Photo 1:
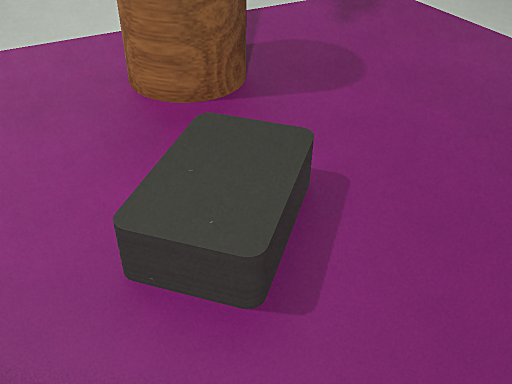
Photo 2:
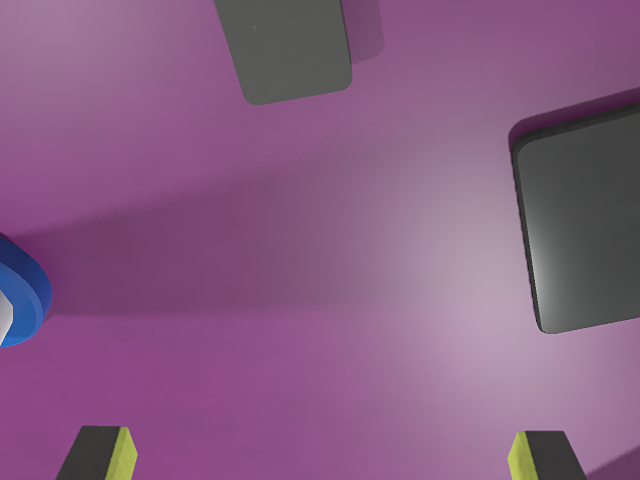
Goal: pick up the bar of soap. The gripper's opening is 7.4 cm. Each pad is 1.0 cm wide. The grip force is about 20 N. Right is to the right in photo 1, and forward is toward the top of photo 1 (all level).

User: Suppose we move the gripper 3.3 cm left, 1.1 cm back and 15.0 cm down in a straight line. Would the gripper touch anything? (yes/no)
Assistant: no
